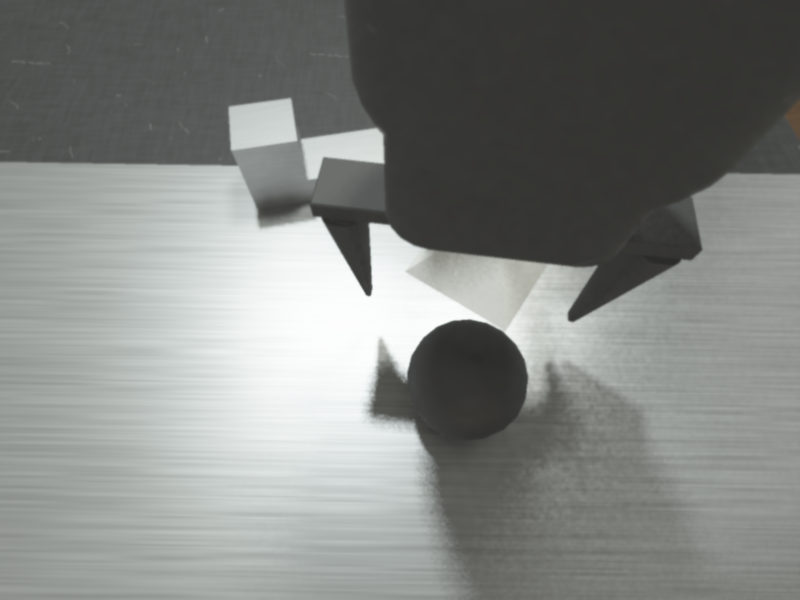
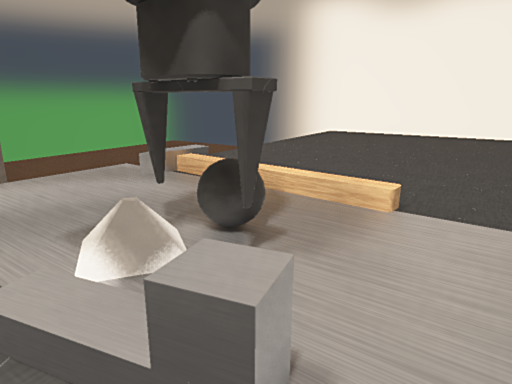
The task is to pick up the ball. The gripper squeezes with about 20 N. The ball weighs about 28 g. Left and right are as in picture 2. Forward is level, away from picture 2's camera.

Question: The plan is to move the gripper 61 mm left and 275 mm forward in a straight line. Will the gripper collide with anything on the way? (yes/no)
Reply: yes
